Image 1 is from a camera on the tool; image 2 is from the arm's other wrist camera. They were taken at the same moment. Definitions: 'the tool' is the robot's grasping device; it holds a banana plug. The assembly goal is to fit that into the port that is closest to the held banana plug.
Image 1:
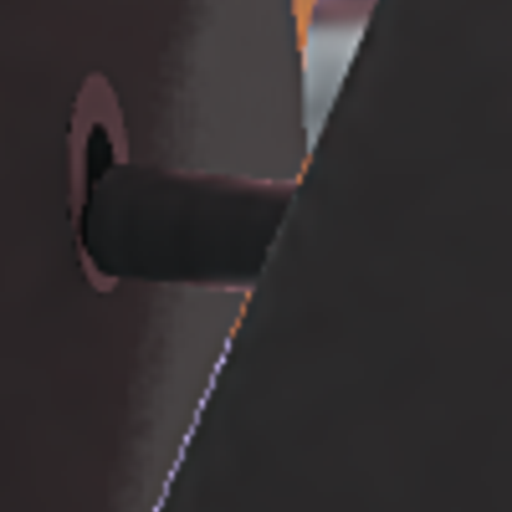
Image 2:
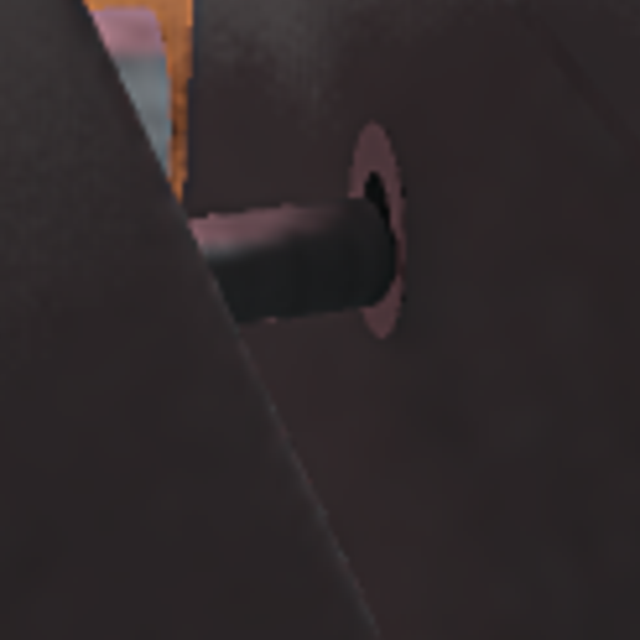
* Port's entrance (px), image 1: (99, 183)
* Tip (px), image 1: (100, 217)
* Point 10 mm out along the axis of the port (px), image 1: (380, 172)
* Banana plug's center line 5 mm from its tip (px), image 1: (231, 233)
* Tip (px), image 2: (379, 249)
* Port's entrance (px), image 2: (377, 230)
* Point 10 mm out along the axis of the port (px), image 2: (108, 240)
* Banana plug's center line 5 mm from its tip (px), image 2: (255, 267)
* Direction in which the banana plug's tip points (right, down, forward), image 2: [0.94, -0.12, 0.31]
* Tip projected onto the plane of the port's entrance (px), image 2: (393, 248)
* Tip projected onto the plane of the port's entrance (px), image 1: (85, 218)
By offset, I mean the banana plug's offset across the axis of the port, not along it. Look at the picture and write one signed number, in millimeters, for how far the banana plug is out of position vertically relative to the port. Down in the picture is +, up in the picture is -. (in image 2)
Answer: +0.7 mm
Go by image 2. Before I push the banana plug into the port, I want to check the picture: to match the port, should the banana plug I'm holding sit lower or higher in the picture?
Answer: higher
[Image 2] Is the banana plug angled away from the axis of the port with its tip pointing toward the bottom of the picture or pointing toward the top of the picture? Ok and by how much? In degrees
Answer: 5° up
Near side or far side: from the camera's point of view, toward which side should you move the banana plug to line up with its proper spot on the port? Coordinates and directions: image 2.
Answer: Far side
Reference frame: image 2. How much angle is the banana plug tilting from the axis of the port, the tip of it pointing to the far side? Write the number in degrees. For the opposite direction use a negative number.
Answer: 15
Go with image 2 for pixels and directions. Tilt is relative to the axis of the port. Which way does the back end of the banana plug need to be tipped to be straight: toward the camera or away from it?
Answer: The back end needs to be tipped away from the camera.
